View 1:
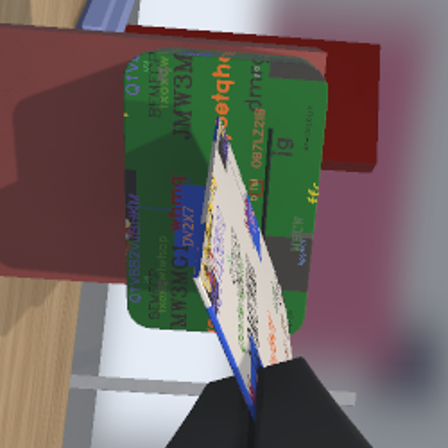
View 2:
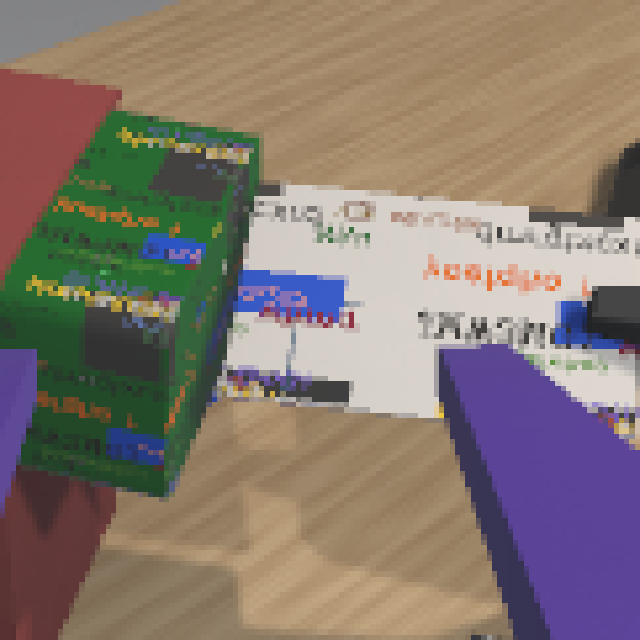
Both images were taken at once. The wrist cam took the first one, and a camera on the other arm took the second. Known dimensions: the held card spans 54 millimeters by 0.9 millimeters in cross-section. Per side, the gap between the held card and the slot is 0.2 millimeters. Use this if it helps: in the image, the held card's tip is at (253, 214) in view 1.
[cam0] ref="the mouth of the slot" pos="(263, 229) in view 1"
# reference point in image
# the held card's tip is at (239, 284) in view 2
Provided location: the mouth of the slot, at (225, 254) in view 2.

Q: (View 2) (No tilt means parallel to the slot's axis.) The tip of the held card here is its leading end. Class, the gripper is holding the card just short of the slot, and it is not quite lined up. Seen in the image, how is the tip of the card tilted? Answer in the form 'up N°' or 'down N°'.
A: down 5.2°
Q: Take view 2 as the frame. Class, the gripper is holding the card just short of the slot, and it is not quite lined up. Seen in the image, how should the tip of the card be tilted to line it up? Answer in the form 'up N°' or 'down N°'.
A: up 5.2°
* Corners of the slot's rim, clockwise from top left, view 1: (268, 132), (272, 132), (259, 315), (255, 314)
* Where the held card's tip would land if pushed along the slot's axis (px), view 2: (218, 280)
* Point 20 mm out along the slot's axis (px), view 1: (262, 254)
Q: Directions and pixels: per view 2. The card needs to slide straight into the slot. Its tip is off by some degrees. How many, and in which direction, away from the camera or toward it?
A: 2.3 degrees, toward the camera.
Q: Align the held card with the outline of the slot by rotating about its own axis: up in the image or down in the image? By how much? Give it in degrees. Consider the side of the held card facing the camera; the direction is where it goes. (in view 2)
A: Up, 22.0°
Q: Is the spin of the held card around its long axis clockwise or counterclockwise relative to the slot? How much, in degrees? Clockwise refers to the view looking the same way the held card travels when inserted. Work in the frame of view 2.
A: Counterclockwise, 22.0°
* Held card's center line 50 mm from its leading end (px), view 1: (257, 310)
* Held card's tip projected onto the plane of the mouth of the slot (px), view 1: (253, 209)
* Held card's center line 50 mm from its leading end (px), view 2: (471, 308)
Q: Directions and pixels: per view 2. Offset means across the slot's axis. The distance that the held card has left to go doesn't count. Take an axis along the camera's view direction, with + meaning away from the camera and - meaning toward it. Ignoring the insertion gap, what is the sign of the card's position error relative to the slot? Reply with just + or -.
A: -
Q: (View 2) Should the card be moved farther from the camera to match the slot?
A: Yes
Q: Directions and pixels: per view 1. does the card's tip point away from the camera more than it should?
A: no
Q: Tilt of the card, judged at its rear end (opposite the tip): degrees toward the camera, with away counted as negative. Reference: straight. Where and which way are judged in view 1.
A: -5.1°
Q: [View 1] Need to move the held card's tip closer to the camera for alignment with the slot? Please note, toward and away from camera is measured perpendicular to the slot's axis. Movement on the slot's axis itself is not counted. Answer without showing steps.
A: No
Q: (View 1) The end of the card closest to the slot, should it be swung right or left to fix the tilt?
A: It should be swung right.
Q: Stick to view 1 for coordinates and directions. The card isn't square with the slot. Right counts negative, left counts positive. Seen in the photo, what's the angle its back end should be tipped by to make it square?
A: 2.6°
